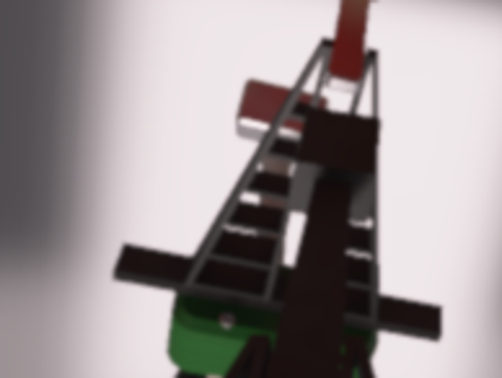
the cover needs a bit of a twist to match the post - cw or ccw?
cw
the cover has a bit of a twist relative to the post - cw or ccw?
ccw
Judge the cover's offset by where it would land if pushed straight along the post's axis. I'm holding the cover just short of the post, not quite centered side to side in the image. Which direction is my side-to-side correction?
Leftward.
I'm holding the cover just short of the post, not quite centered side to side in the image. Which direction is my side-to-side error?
Rightward.
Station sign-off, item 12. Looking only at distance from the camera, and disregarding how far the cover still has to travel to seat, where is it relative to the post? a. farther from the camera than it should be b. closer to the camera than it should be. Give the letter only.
b
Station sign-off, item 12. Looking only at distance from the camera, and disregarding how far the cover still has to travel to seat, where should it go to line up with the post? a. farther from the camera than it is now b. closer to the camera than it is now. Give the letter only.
a
